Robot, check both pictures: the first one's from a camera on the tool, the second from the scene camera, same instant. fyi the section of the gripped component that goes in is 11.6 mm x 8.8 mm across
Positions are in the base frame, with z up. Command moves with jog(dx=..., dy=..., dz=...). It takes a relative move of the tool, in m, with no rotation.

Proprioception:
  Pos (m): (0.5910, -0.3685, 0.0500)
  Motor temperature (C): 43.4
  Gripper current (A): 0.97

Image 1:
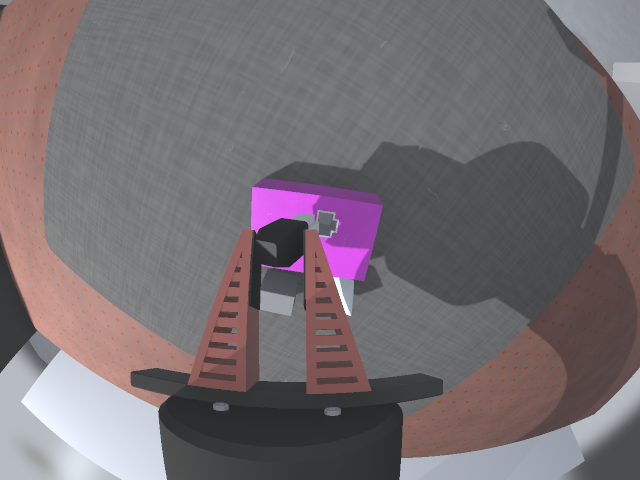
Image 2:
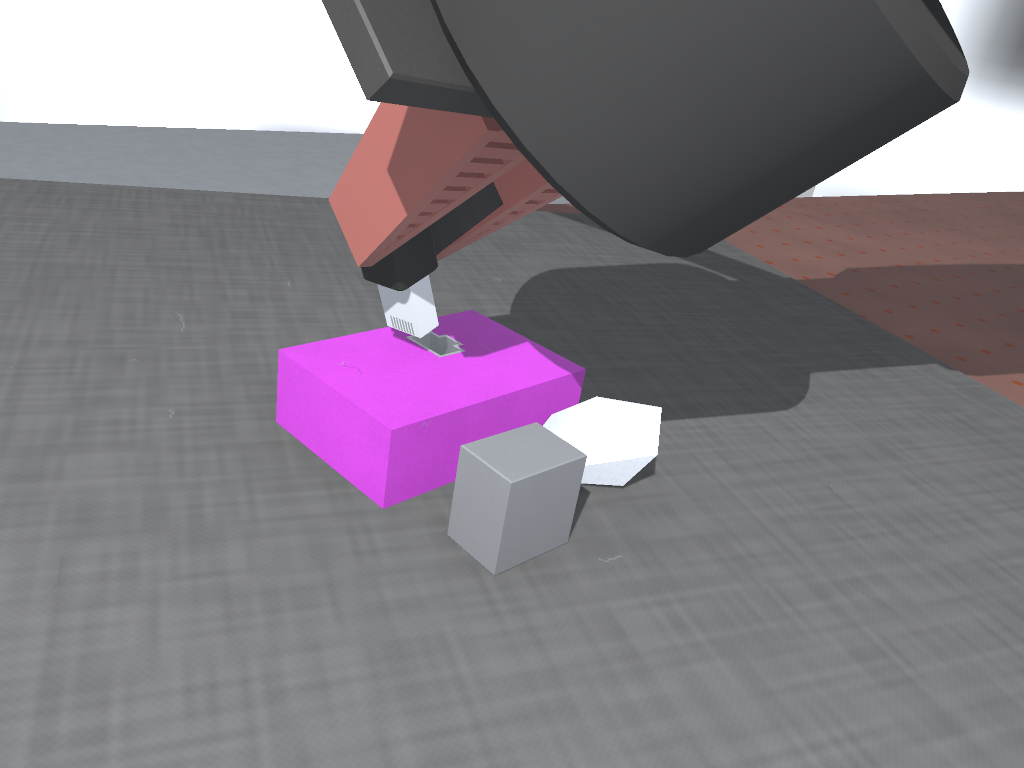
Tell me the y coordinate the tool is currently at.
-0.3685

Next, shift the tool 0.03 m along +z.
jog(dx=0.0000, dy=0.0000, dz=0.0300)

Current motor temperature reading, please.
43.4 C

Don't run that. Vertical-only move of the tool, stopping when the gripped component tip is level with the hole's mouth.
jog(dx=0.0000, dy=0.0000, dz=-0.0061)
